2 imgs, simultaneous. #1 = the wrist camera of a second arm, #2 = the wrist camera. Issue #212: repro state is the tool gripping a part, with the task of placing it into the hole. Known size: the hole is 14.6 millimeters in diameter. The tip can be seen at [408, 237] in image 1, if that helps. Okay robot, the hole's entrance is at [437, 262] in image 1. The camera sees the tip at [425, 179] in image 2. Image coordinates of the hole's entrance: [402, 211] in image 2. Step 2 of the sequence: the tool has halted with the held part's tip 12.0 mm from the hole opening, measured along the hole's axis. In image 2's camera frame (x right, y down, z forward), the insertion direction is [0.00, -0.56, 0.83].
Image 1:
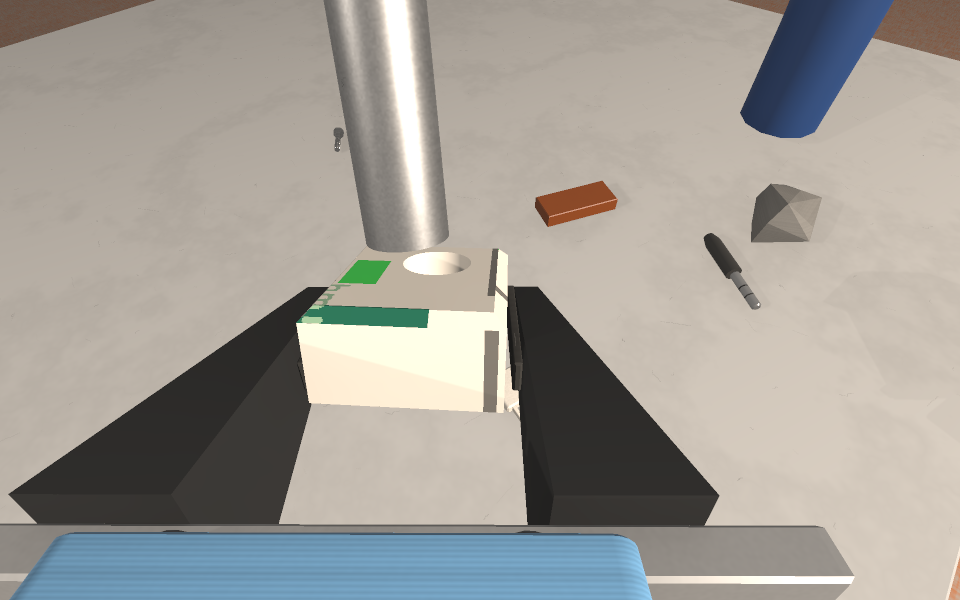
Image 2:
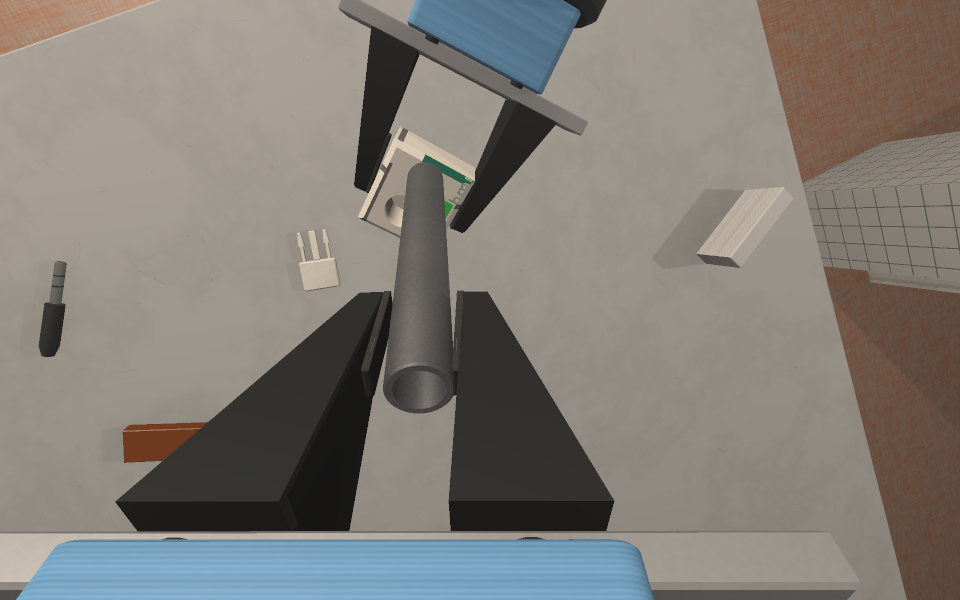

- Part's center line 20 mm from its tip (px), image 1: [390, 105]
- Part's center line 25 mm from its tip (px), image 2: [424, 207]
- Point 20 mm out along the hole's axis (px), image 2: [394, 233]
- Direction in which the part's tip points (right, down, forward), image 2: [-0.08, -0.56, 0.82]
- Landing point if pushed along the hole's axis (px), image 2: [428, 168]
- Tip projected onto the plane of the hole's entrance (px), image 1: [411, 305]

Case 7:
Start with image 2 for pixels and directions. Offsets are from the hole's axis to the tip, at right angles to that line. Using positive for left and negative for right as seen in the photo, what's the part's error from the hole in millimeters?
-5.2 mm

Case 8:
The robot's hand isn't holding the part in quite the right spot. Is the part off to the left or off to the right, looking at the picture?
It's off to the right.

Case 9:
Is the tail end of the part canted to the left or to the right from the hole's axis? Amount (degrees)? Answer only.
5° right

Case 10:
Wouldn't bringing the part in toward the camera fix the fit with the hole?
No

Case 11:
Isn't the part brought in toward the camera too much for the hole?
Yes
